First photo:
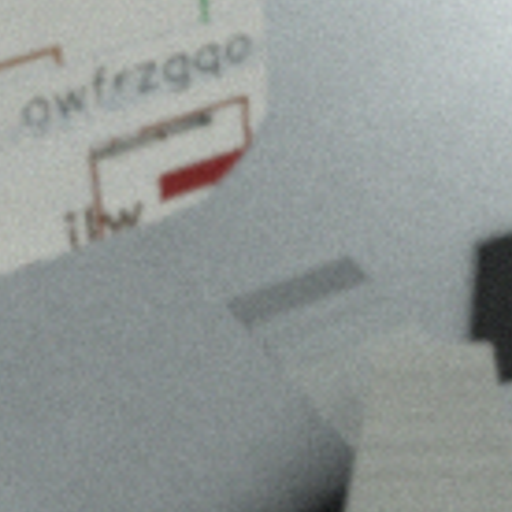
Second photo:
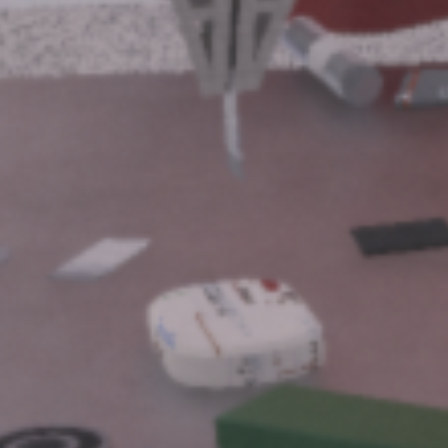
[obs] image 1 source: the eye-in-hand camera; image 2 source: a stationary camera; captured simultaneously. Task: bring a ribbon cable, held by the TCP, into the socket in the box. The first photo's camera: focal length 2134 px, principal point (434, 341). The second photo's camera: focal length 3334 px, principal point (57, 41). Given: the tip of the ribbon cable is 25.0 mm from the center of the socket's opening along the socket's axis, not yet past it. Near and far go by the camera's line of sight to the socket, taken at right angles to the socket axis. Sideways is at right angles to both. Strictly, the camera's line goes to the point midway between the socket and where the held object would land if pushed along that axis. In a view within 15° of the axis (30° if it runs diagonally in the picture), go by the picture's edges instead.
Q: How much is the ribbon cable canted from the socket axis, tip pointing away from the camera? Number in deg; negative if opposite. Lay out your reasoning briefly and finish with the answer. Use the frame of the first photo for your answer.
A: If it were straight, the ribbon cable would be seen about 45° from end-on
It's seen about 45° from end-on
Its rear end leans 45 - 45 = 0°
Answer: 0
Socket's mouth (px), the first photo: (154, 138)
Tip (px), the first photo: (289, 281)
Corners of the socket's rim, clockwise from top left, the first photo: (91, 152), (214, 111), (215, 124), (93, 165)
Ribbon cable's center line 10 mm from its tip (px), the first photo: (350, 346)
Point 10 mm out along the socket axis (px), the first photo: (205, 192)
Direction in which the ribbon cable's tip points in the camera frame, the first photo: [-0.53, -0.54, 0.65]
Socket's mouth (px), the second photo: (247, 294)
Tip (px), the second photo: (236, 173)
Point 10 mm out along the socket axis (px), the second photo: (242, 246)
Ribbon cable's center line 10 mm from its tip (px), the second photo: (232, 124)
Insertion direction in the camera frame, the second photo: [0.10, 0.97, 0.21]
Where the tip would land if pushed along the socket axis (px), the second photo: (247, 294)
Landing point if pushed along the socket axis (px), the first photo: (154, 138)
